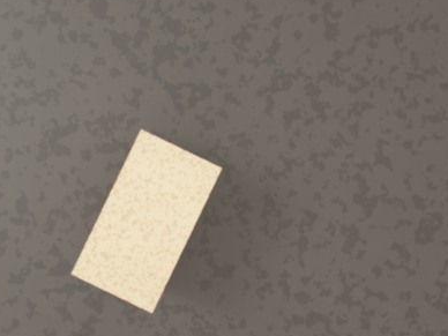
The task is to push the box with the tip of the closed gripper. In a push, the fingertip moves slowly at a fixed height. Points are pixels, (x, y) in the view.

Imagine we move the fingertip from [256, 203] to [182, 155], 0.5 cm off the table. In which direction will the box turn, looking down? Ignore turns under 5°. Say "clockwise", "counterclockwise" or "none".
counterclockwise

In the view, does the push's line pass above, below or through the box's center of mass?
Above it

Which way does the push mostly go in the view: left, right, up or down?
left
